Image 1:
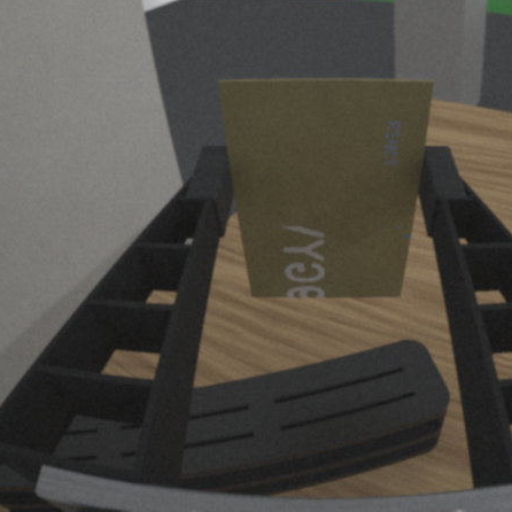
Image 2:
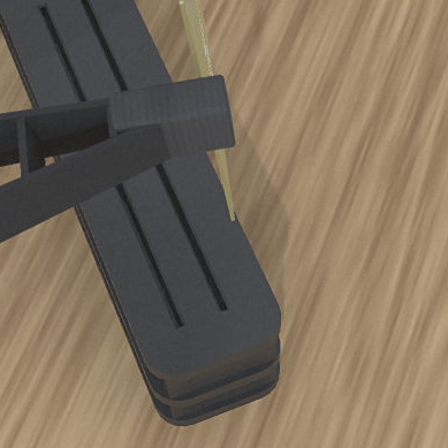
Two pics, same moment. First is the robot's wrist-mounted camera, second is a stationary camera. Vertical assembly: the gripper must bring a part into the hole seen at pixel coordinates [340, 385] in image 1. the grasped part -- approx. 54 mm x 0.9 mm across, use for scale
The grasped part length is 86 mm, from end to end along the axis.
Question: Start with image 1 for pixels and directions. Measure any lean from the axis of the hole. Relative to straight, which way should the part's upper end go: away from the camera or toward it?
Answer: Its upper end should go away from the camera.

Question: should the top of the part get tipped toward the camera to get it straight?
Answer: no

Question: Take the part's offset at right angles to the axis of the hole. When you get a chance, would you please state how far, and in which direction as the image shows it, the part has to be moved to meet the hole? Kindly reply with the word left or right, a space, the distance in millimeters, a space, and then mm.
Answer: right 3 mm

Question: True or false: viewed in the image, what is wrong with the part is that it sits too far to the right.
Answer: False

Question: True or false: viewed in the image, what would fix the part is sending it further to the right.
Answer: True

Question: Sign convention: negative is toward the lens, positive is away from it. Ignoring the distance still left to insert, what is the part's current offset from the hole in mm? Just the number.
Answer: 11

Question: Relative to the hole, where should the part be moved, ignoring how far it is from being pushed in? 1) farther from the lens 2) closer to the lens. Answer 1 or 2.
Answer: 2

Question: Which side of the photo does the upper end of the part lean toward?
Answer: The right.

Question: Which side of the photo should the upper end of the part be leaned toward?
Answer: The left.

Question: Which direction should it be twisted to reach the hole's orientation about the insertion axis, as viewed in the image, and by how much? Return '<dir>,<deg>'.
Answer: counterclockwise,15

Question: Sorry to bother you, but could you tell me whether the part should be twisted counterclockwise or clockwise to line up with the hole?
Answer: Counterclockwise

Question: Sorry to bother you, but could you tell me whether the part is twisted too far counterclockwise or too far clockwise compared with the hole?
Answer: Clockwise
